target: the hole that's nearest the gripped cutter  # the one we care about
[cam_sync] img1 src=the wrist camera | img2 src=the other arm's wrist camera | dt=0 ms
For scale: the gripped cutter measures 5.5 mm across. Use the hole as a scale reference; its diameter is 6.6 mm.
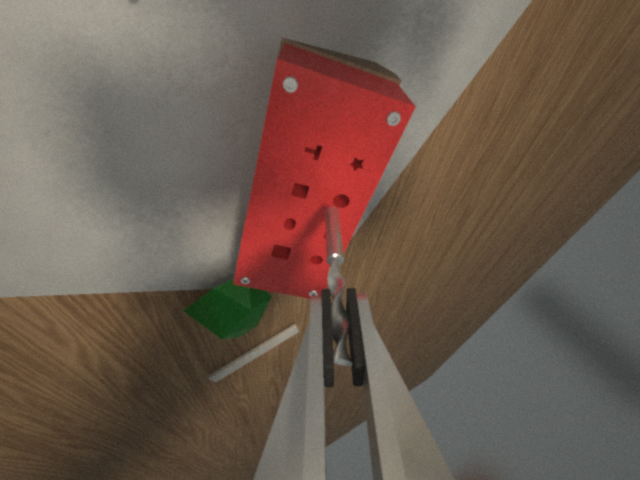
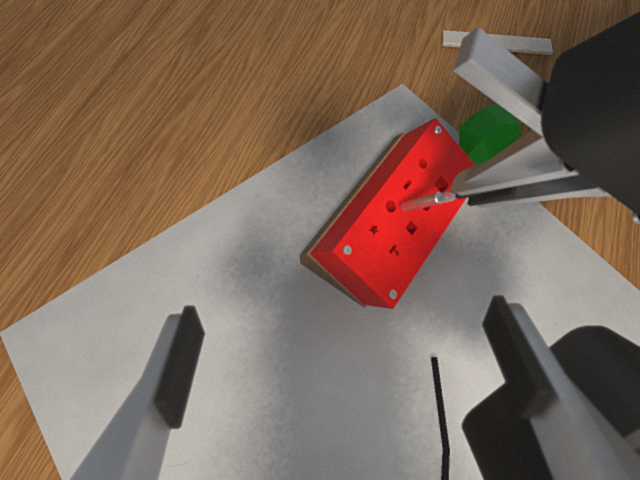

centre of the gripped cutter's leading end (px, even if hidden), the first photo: (331, 211)
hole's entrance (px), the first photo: (341, 201)
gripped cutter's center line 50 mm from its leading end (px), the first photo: (339, 321)
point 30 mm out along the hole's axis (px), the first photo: (347, 252)
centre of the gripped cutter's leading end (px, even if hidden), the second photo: (404, 207)
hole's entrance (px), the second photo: (391, 206)
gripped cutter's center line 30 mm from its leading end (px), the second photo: (444, 196)
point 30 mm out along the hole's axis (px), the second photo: (428, 195)
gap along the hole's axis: 6.1 mm
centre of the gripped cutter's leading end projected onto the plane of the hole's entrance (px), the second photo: (397, 208)
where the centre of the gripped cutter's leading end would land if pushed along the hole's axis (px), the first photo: (330, 202)
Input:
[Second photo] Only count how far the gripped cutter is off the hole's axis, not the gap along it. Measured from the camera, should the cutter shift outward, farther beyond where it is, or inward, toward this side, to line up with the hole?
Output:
Inward
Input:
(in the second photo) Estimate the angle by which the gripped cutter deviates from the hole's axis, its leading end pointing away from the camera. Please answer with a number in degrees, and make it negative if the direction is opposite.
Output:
0
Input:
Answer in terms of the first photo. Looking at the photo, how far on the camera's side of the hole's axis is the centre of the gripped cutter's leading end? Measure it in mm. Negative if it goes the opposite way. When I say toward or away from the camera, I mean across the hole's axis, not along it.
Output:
0.0
